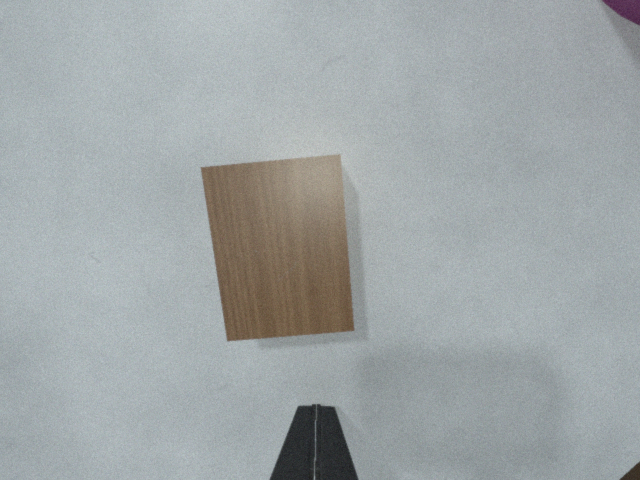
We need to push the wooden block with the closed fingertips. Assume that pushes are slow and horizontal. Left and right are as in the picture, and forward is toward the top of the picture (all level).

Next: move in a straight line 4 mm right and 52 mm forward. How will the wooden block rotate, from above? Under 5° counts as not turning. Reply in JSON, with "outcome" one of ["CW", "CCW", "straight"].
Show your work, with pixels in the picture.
The push goes from (316, 413) to (328, 286).
In the picture, it goes mostly up.
The center of mass is at (284, 244). Projected to the push's height, it's at (286, 240).
The push's line passes right of the center of mass.
Pushing up, right of the center of mass, turns it counterclockwise.
Answer: {"outcome": "CCW"}
